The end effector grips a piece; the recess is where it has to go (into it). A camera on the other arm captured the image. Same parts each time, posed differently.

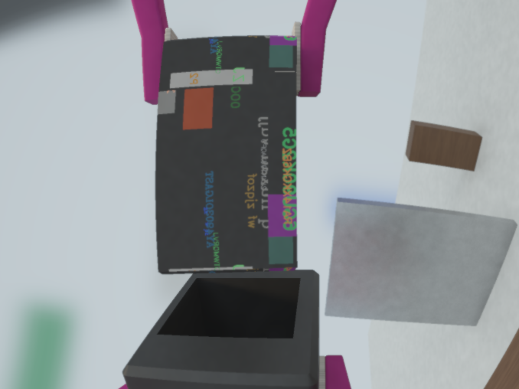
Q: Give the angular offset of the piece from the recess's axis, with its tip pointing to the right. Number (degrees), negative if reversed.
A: -3
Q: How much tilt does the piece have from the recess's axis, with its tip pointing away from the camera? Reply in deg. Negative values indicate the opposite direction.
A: -15
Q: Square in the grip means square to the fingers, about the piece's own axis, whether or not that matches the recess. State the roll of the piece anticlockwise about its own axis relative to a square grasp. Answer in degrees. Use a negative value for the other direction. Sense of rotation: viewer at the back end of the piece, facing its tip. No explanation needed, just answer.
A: 0

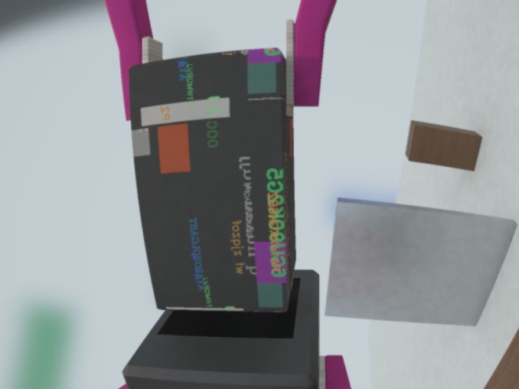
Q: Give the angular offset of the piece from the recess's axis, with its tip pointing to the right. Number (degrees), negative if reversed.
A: 0
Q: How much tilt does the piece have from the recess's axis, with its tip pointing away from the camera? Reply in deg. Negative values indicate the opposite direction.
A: 0
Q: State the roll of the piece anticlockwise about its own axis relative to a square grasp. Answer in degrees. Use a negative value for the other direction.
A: 0

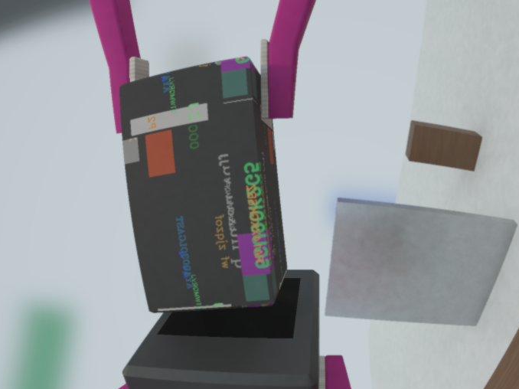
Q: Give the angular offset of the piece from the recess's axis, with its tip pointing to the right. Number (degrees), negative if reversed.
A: 2
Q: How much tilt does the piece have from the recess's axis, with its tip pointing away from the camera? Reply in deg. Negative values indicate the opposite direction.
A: -9
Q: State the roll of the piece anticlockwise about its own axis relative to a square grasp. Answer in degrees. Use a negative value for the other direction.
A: 0

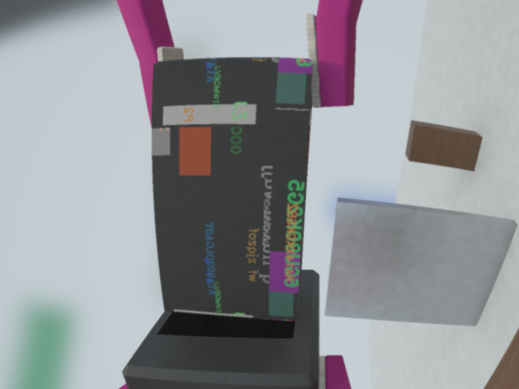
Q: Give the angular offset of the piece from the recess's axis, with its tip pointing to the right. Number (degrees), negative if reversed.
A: -4
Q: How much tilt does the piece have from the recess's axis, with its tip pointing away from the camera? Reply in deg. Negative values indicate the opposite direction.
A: 1
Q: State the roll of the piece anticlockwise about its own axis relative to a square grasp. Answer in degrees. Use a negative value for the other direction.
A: 17

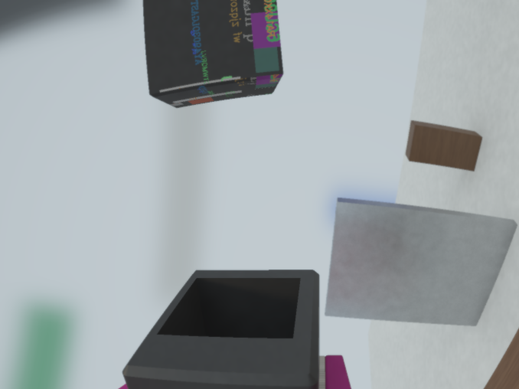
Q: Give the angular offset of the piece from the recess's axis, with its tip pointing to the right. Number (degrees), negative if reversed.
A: 5
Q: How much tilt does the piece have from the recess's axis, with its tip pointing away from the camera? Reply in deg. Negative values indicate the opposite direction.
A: -3

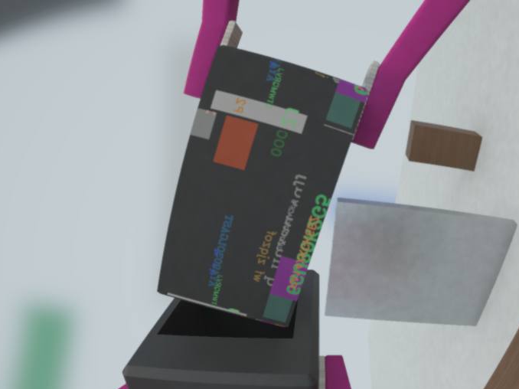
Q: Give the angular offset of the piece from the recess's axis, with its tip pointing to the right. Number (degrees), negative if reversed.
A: -19
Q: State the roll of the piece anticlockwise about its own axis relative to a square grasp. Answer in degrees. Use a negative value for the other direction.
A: 5

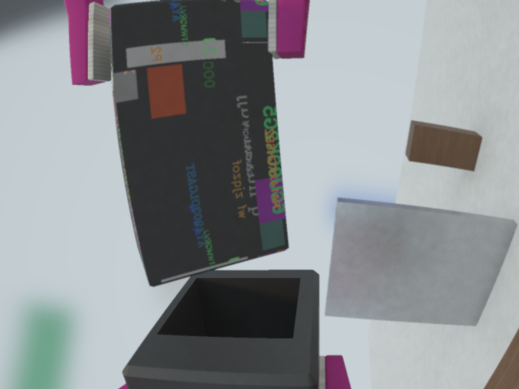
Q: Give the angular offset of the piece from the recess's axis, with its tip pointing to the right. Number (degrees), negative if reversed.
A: 3
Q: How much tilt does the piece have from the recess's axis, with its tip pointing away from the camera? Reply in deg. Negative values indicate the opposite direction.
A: -1
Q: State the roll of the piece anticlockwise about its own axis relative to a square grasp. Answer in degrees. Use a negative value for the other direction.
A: 32

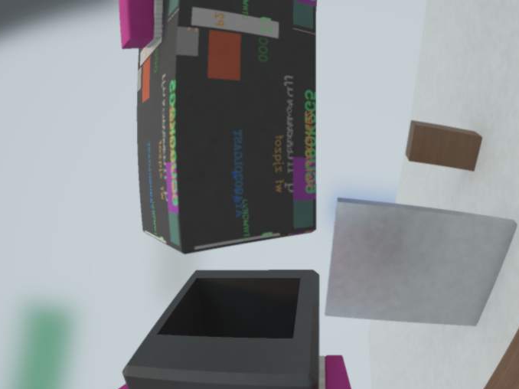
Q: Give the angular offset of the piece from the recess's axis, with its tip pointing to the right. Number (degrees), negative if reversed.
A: -2
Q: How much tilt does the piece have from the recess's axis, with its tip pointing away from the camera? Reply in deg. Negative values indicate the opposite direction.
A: -6
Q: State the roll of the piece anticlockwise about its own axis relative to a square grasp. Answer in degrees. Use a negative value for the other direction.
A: 0
